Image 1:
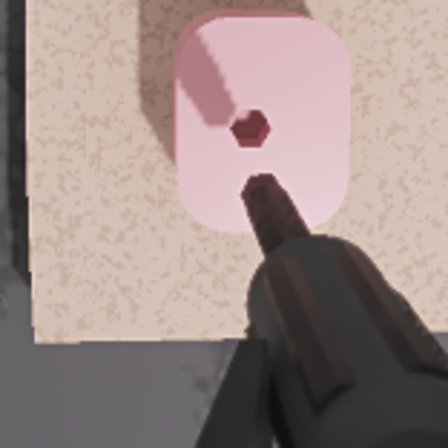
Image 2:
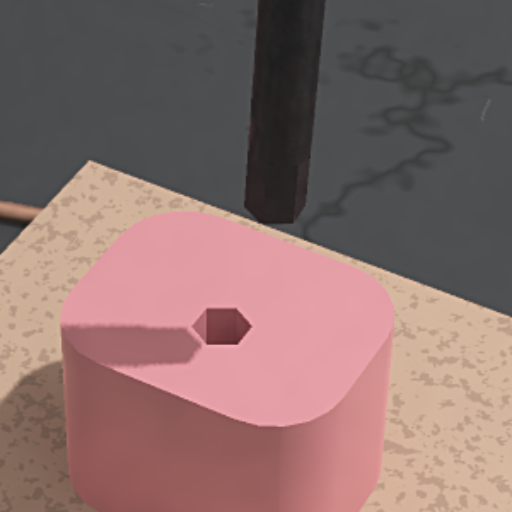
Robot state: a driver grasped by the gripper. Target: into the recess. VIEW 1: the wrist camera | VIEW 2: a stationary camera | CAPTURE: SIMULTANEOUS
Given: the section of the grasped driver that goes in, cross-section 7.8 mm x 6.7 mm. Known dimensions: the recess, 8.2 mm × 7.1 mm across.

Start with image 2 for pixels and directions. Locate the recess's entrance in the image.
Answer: [221, 326]
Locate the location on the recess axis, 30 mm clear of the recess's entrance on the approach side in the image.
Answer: [224, 152]
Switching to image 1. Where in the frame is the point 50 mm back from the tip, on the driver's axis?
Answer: [306, 282]
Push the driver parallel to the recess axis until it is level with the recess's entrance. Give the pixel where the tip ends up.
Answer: [249, 166]
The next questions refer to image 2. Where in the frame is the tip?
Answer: [274, 209]
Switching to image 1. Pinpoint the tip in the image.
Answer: [262, 192]
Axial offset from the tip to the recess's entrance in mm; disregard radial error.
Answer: 24.1 mm
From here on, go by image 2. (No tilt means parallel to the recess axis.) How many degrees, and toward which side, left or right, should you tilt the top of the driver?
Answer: 2 degrees, left
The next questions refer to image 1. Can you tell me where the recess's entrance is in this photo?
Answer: [250, 128]
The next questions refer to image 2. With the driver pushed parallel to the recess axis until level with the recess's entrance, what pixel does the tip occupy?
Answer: [269, 346]
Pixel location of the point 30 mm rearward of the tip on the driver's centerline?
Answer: [290, 13]
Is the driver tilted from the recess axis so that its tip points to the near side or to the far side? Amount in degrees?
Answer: 0 degrees
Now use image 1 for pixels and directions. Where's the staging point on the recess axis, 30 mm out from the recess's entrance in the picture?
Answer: [267, 155]
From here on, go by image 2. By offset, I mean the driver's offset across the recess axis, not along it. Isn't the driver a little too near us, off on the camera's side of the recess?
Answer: Yes
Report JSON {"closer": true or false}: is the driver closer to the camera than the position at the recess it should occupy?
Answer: {"closer": true}
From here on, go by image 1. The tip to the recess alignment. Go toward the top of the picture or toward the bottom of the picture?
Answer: Up
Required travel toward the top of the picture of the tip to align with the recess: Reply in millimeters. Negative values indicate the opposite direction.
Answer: 7.4
